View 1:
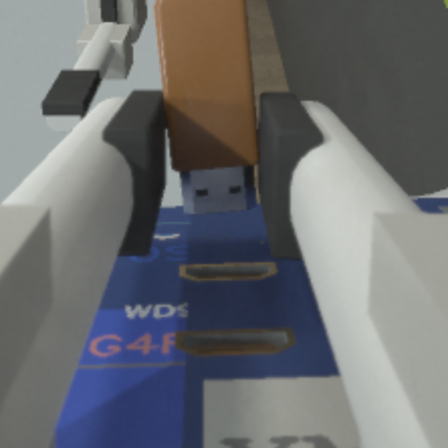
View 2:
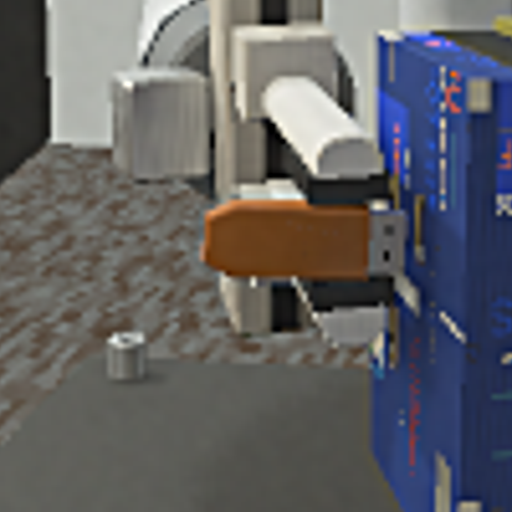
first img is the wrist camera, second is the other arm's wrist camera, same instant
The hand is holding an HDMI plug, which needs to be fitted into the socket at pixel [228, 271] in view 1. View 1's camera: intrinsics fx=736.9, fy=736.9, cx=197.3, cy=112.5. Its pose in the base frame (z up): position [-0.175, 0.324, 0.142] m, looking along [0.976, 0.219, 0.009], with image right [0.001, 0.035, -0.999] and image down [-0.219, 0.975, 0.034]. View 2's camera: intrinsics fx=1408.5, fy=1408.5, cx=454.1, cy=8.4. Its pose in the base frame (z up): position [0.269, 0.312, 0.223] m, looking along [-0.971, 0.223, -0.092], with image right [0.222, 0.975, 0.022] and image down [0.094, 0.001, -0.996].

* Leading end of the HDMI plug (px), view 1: (220, 209)
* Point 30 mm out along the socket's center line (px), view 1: (223, 101)
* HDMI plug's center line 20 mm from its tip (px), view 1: (210, 106)
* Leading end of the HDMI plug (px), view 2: (404, 240)
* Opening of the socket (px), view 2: (419, 228)
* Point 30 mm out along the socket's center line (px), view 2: (295, 234)
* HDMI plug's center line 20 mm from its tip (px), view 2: (318, 239)
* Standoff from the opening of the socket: 7 mm
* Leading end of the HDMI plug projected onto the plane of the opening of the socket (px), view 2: (433, 239)
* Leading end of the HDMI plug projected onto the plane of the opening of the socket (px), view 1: (221, 245)

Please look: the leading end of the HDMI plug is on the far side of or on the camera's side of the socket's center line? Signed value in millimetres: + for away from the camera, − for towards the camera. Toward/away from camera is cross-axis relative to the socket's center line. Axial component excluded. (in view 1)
13

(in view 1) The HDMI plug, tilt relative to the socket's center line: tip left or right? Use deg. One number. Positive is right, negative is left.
3.7

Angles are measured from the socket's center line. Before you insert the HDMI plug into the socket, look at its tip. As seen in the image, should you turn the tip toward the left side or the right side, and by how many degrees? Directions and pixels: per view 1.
The left side, 3.7 degrees

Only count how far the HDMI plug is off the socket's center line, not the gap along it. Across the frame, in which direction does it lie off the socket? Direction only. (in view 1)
left

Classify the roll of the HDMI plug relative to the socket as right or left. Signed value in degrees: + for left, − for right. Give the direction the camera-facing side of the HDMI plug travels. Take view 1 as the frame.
1.2

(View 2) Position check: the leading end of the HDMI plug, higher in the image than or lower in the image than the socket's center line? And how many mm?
3 mm lower

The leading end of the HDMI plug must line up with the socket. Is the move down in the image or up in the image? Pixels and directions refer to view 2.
Up
